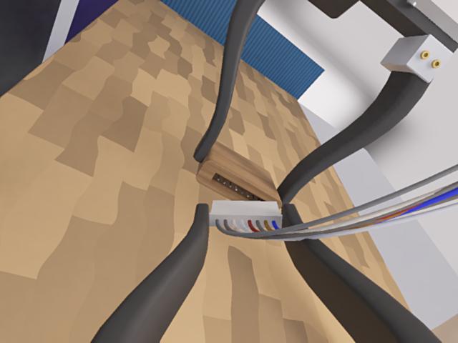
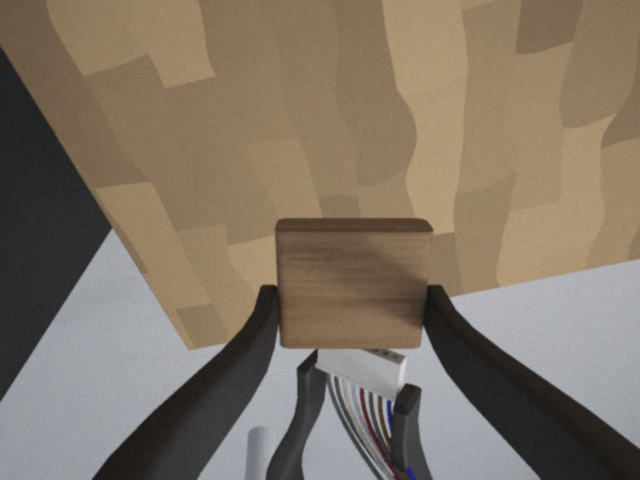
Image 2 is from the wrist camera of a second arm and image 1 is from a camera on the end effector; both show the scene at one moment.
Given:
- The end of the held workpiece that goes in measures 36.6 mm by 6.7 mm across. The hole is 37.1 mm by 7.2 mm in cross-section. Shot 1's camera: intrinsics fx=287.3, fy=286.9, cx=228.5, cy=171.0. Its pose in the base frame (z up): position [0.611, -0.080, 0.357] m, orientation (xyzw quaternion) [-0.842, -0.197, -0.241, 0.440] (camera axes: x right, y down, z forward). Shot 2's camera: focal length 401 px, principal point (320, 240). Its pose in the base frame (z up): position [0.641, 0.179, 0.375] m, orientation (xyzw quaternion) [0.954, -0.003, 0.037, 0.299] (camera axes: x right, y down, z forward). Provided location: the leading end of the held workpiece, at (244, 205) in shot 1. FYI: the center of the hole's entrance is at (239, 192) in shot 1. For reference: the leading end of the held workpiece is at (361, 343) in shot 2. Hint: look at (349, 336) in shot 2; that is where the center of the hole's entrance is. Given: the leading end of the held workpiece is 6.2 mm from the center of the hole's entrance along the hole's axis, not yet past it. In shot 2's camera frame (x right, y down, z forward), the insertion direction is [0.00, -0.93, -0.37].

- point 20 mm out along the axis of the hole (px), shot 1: (241, 209)
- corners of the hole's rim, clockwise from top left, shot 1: (215, 172), (268, 202), (261, 211), (209, 182)
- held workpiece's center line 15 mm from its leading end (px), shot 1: (245, 218)
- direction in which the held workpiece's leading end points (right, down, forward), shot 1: [0.03, -0.33, 0.94]
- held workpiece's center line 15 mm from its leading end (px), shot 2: (358, 373)
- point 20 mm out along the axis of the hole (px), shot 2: (348, 376)
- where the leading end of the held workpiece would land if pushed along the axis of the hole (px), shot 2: (362, 331)
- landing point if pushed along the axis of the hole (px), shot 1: (243, 201)
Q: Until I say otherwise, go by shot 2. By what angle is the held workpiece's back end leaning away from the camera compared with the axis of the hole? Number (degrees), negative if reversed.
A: -1
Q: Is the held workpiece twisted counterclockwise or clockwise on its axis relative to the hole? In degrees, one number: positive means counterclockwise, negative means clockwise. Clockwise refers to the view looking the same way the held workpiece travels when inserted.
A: +31
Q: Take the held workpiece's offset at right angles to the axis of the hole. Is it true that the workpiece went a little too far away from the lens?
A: Yes
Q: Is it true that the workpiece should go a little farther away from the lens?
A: No
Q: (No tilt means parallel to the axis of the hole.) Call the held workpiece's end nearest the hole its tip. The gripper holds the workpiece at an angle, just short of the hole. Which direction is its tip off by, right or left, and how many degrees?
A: Right, 3 degrees
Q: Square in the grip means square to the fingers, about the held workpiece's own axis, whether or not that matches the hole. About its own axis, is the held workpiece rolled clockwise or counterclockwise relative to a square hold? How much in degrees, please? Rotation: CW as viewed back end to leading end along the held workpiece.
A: 0°
